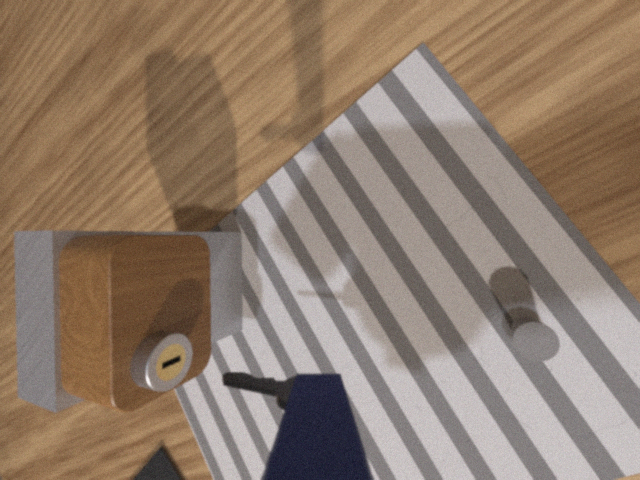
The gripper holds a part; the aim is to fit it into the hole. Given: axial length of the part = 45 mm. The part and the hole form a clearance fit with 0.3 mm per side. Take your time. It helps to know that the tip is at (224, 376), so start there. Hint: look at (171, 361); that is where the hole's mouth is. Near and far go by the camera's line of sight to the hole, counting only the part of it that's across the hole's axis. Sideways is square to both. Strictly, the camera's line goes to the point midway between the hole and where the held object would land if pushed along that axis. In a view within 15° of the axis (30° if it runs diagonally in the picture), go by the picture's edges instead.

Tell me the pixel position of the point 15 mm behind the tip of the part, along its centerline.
(258, 383)
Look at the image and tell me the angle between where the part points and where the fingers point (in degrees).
68
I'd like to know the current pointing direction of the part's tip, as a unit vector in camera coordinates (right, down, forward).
[-0.93, 0.00, 0.37]
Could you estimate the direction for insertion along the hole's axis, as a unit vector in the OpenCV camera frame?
[-0.91, 0.00, 0.41]
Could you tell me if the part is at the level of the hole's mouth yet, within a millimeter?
No
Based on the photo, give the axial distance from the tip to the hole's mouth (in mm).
29.7
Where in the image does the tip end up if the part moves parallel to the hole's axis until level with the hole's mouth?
(168, 363)
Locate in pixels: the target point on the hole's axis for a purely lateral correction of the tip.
(227, 374)
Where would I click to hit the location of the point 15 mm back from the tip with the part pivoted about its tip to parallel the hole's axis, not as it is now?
(257, 383)
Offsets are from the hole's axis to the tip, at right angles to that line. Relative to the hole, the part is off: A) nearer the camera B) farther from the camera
A
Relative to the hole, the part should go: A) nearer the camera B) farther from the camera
B
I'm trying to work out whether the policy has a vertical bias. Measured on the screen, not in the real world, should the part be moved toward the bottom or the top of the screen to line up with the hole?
Top
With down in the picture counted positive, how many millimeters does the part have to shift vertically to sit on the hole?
-0.9 mm
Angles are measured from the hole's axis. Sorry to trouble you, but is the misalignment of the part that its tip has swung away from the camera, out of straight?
No
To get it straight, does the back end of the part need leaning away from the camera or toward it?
Toward the camera
